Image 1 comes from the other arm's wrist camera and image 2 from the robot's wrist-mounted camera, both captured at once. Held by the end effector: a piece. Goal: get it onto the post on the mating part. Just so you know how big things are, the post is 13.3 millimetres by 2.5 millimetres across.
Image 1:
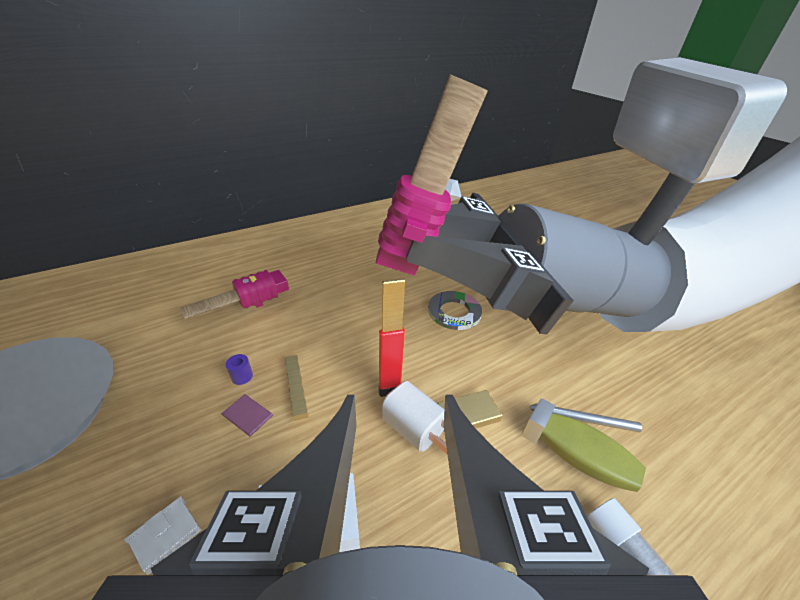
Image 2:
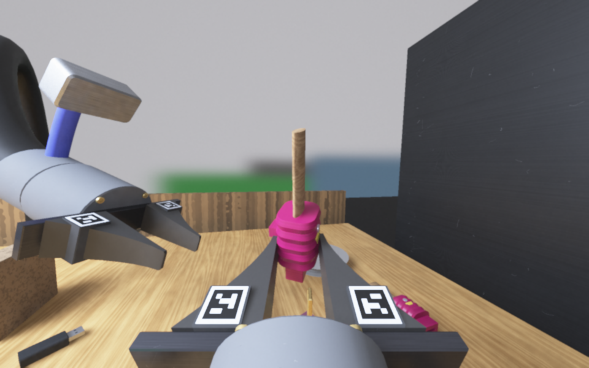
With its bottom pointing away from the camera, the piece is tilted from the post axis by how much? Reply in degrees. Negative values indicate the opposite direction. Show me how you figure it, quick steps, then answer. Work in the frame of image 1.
If it were straight, the piece would be seen about 56° from end-on
It's seen about 60° from end-on
Its back end leans 60 - 56 = 4° away from the camera, so its bottom points towards the camera
Answer: -4

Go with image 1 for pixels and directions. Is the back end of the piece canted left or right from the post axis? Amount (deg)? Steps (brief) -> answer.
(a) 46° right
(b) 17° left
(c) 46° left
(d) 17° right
Bottom at (395, 264)
50 mm back along its center line: (431, 176)
If it were straight, that would be at (399, 172)
The difference has a component of 32.3 px right
At about 2.19 px/mm, that's 32.3 / 2.19 = 14.7 mm
Its back end leans asin(14.7 / 50) = 17° that way, so its bottom points left
Answer: d

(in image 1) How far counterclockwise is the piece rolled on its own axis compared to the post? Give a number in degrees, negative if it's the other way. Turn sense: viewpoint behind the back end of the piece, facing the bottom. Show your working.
Across its bottom, its midline runs from (376, 258) to (414, 270)
Matched to the post, that would run from (376, 261) to (414, 267)
So it's rolled about 17° clockwise
Answer: -17

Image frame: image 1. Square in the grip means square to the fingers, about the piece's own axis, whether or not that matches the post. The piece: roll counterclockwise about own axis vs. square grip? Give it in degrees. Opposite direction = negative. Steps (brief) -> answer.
Across its bottom, its midline runs from (376, 258) to (414, 270)
Square in the fingers, that would run from (376, 261) to (414, 267)
So it's rolled about 17° clockwise
Answer: -17

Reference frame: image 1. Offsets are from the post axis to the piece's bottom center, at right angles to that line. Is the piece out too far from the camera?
No

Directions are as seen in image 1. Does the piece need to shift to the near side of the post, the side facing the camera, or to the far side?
far
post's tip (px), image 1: (393, 280)
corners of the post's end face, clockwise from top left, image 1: (383, 280), (403, 278), (404, 280), (383, 282)
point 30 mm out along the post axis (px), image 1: (395, 235)
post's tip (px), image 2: (310, 293)
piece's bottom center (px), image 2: (298, 268)
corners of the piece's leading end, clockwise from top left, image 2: (295, 255), (311, 258), (302, 283), (285, 279)
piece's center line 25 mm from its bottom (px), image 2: (299, 237)
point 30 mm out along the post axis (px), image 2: (311, 249)
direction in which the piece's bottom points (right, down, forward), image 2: [0.00, 0.92, 0.38]
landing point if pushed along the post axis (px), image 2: (298, 291)
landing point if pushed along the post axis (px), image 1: (394, 288)

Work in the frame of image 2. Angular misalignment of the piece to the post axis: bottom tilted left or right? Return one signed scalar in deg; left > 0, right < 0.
0
